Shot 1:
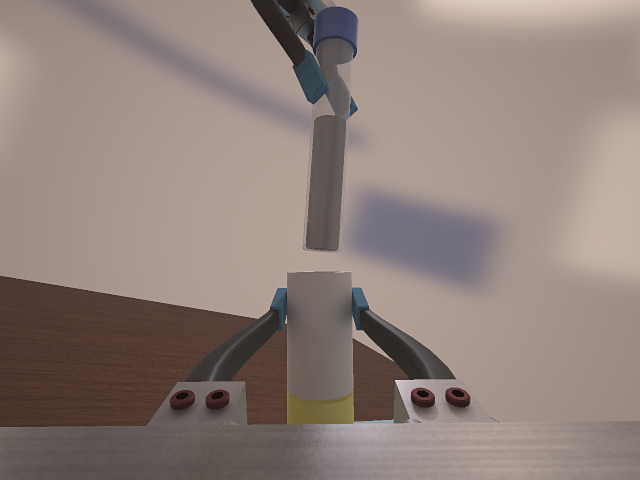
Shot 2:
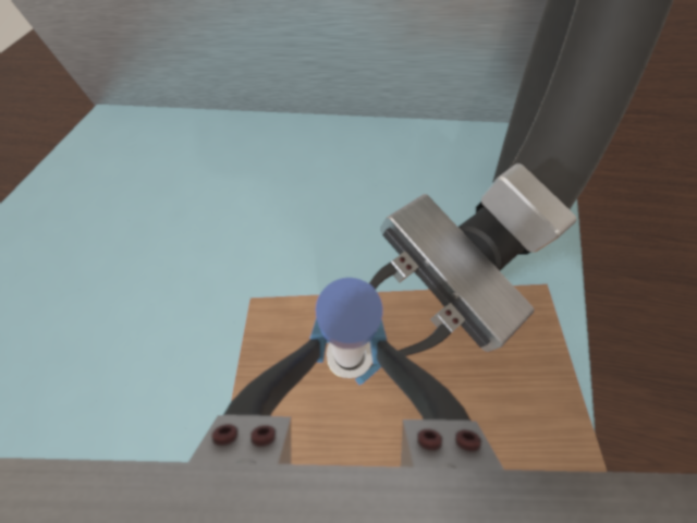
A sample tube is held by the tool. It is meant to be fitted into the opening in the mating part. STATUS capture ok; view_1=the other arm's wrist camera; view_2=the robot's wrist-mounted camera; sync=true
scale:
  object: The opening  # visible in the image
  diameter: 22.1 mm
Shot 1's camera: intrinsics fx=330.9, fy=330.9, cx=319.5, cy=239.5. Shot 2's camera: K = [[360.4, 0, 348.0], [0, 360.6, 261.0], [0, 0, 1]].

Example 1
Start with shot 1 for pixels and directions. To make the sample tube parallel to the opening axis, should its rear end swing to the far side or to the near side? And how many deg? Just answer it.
0°

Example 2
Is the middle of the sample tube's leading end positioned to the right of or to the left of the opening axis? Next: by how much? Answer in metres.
right, 0.001 m

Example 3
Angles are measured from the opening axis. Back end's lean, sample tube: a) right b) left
a

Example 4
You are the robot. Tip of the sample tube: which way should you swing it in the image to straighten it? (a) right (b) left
a
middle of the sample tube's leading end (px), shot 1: (321, 251)
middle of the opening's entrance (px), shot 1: (319, 272)
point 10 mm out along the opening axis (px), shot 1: (319, 251)
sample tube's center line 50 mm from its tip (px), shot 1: (328, 151)
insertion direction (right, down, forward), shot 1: [0.01, 1.00, -0.08]
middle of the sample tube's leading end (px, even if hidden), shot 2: (348, 352)
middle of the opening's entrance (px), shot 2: (350, 353)
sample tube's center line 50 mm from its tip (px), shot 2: (348, 340)
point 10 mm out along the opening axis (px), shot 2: (350, 352)
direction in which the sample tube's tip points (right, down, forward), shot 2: [0.00, 0.36, 0.93]
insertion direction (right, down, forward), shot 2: [-0.05, 0.30, 0.95]
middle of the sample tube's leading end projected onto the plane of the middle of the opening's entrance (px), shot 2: (347, 353)
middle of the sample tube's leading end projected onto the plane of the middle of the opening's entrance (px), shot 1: (321, 272)
